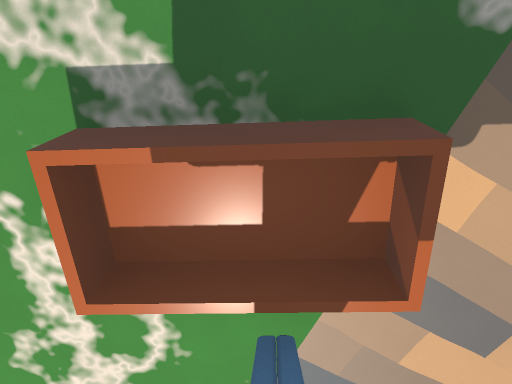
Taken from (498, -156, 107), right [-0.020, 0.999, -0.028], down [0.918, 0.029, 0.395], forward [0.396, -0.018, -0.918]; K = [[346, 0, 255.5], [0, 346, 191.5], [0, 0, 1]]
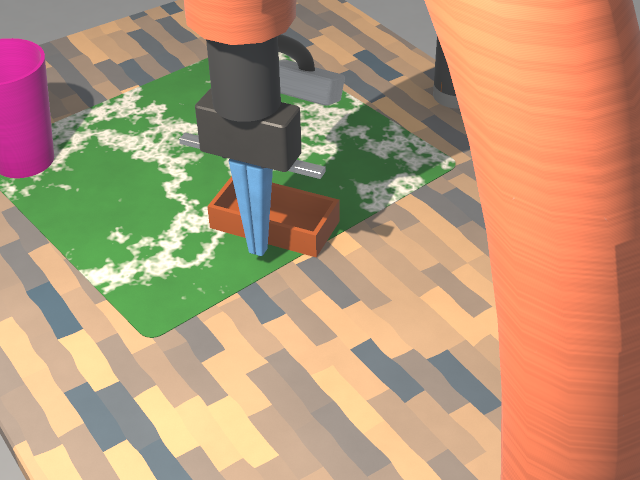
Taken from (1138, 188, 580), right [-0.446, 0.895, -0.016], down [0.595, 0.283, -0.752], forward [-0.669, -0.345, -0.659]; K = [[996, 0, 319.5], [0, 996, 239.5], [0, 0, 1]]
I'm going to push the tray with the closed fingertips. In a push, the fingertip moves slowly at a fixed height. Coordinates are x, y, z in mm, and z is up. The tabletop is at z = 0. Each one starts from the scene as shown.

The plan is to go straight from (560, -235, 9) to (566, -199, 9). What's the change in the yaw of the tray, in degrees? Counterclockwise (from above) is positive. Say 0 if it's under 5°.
7

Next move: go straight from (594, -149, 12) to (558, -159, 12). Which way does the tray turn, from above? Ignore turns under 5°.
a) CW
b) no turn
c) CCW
b

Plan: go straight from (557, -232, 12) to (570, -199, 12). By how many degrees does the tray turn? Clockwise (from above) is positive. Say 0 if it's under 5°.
-11

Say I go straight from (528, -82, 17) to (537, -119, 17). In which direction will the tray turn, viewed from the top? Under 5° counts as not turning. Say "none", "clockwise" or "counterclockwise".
none

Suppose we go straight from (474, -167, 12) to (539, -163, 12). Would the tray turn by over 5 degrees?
No

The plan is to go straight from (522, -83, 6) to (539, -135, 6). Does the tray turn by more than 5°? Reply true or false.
false

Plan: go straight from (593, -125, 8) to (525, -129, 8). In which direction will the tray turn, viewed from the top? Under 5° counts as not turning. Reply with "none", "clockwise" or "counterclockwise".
counterclockwise

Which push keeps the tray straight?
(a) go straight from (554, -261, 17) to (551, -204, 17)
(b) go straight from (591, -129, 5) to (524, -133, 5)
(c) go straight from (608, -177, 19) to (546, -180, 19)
(a)

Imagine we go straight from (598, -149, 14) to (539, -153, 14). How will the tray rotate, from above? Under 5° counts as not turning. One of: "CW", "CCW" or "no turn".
CCW
